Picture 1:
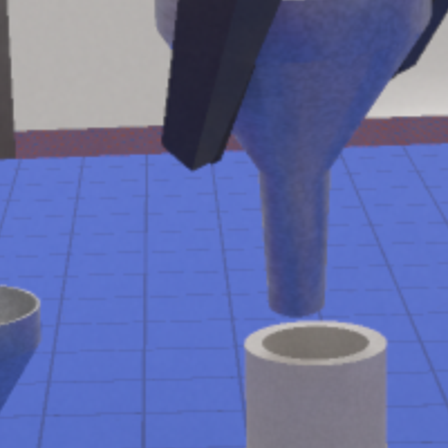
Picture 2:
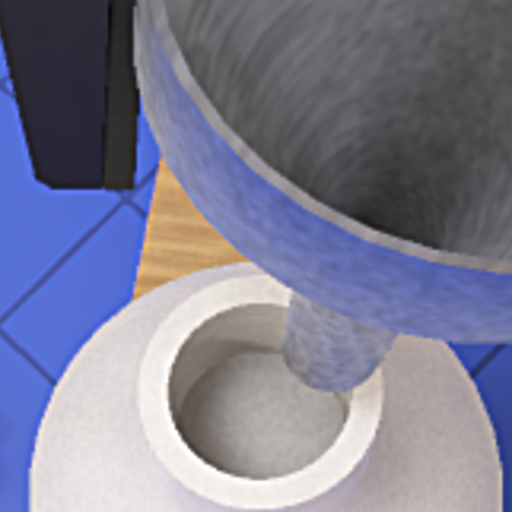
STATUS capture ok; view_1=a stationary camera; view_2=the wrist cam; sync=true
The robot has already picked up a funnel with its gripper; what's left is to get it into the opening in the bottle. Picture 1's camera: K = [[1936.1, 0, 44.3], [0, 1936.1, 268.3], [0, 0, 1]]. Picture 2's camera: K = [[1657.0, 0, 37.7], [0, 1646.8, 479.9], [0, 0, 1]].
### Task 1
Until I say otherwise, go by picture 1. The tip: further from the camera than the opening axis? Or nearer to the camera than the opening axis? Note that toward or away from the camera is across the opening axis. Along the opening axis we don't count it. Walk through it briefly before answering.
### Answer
Picture 1: tip at (296, 303), opening at (315, 342)
Picture 2: tip at (331, 346), opening at (259, 390)
Let g be the gap along the axis, d the offset away from picture 1's camera, and s the offset to the right in picture 1
s ≈ -3.1 mm
In picture 1 it looks 6.6 mm out along the axis: 0.95 g + 0.31 d = 6.6
In picture 2 it looks 6.9 mm across the axis (right is positive): -0.76 d - 0.65 s = 6.9
Solving: g = 9.0 mm, d = -6.4 mm
Answer: nearer
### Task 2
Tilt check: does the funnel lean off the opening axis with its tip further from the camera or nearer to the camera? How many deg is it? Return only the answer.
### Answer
further, 10°
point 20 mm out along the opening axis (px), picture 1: (314, 231)
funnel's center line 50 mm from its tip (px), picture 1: (292, 24)
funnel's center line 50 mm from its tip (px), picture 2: (456, 54)
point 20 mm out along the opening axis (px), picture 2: (257, 333)
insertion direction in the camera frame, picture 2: [0.14, 0.20, 0.97]
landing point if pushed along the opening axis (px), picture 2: (327, 371)
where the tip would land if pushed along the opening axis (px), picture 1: (297, 354)
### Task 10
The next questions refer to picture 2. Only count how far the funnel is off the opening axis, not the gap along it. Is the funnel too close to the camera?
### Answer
No.
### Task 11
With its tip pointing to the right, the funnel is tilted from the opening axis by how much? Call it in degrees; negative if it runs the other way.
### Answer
-7
